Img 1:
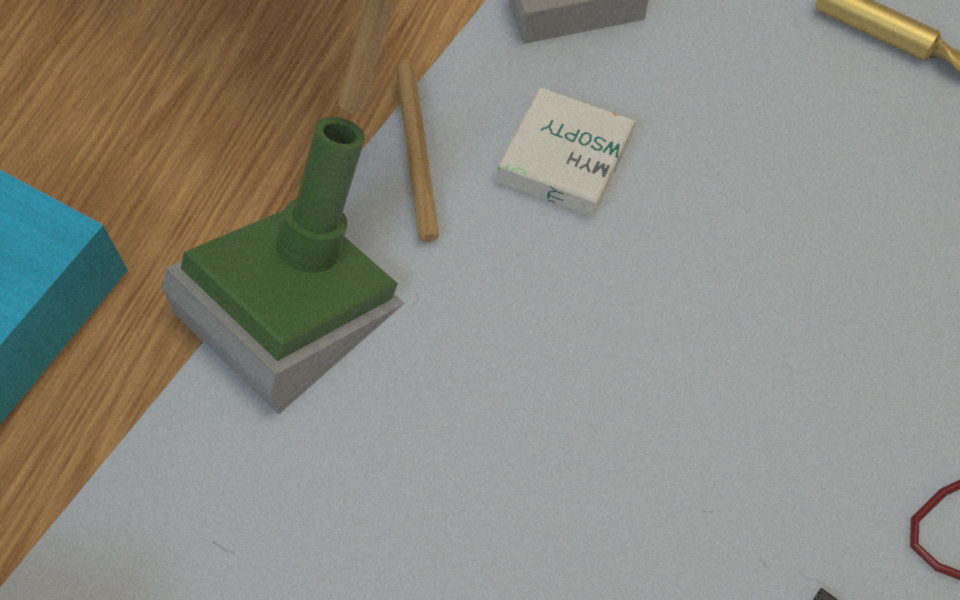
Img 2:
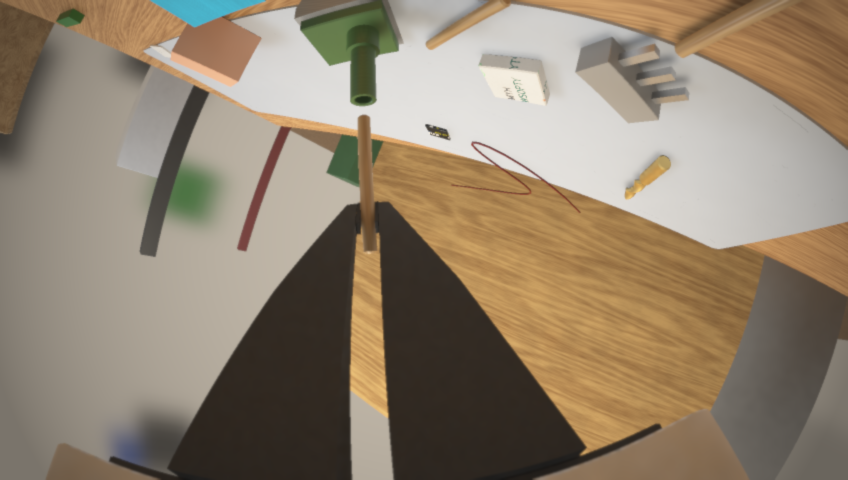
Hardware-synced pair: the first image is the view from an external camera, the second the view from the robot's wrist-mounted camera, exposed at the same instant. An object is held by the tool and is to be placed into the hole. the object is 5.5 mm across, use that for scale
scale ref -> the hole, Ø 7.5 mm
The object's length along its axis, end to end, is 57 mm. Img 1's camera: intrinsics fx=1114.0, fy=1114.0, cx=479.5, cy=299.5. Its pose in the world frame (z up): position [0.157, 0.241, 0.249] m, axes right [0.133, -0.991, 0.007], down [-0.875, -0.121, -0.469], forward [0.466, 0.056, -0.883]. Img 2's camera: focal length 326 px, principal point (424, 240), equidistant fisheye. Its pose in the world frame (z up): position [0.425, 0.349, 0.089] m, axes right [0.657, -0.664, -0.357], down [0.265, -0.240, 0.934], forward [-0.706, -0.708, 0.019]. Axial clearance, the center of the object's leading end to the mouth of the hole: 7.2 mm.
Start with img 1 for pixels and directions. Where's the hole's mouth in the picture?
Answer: (340, 132)
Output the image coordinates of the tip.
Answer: (349, 108)
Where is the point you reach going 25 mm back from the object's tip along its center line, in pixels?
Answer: (377, 10)
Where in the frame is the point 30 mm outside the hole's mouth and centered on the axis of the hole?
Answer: (373, 17)
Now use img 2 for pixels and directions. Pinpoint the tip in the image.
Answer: (363, 116)
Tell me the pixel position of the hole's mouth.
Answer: (363, 100)
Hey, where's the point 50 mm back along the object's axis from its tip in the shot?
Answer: (369, 235)
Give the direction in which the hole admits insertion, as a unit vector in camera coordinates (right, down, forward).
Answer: [-0.08, -1.00, 0.05]
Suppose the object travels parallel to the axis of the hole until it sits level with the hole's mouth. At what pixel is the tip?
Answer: (363, 101)
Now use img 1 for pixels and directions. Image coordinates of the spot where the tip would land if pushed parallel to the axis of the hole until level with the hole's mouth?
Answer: (342, 134)
